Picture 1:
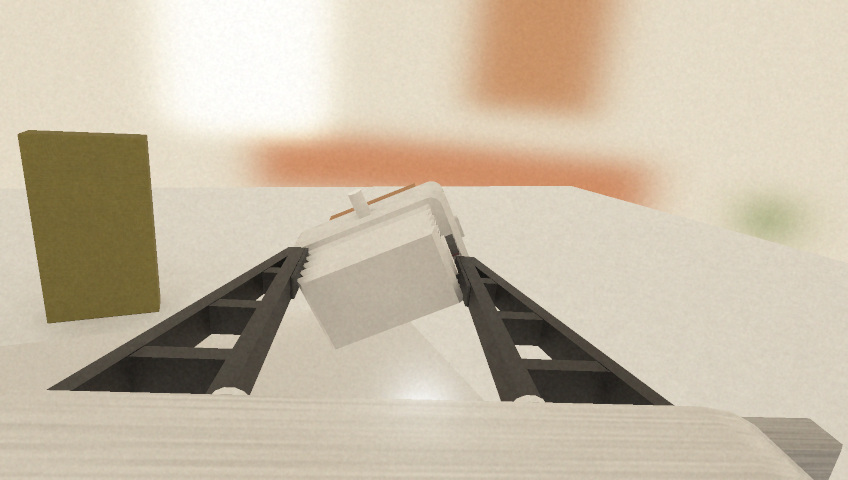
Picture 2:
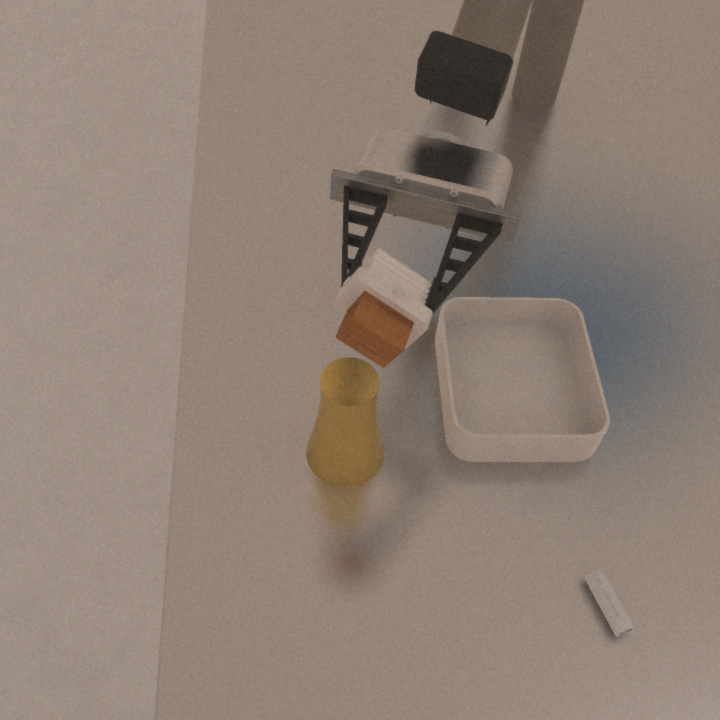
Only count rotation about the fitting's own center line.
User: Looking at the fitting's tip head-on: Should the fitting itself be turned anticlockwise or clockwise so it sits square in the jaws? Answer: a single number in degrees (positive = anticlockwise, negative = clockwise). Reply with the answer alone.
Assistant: +26.2
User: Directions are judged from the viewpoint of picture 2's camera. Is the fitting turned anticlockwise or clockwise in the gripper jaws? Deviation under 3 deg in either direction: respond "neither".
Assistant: clockwise
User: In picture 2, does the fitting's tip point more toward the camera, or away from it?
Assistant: toward
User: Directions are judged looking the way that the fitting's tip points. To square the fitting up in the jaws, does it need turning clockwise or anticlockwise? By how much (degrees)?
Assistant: 26.2 deg clockwise
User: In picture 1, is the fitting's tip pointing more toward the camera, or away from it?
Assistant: away
